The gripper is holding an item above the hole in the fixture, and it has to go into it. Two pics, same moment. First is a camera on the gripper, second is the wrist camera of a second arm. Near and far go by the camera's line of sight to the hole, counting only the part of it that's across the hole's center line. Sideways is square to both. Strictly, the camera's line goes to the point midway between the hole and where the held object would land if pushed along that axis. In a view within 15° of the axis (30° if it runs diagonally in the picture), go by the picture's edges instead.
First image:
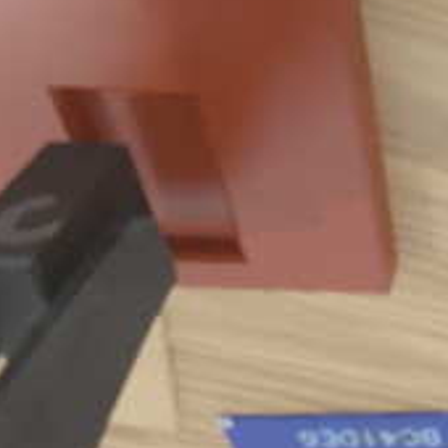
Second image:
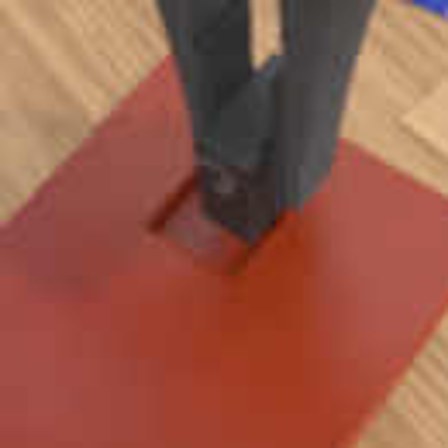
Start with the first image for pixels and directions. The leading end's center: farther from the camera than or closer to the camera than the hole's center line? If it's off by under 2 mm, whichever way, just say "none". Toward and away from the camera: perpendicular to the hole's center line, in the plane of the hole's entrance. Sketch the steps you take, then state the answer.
The first image: leading end at (117, 202), hole at (155, 182)
The second image: leading end at (263, 190), hole at (237, 193)
Let g be the gap along the axis, d the offset away from the first image's camera, and s the offset to the right in the first image
s ≈ -2.4 mm
In the first image it looks 5.1 mm out along the axis: 0.71 g + 0.7 d + 0.01 s = 5.1
In the second image it looks 4.5 mm across the axis (right is positive): 0.99 d - 0.15 s = 4.5
Solving: g = 3.1 mm, d = 4.2 mm
So: Farther

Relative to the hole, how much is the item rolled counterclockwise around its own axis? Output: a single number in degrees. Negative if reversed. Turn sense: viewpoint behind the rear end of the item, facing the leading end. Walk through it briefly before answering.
Across its leading end, its midline runs from (85, 201) to (148, 203)
Matched to the hole, that would run from (85, 201) to (148, 203)
So it's rolled about 0°
So: 0

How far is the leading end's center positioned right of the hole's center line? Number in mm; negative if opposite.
-2.4
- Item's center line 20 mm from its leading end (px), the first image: (40, 303)
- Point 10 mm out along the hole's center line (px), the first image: (123, 226)
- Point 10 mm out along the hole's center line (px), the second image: (235, 161)
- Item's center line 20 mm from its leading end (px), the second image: (261, 121)
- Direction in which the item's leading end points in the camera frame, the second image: [0.01, 0.46, 0.89]
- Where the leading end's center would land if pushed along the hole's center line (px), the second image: (263, 199)
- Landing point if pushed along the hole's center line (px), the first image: (126, 189)

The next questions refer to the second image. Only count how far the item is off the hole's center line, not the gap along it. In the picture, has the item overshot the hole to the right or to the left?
It has overshot to the right.
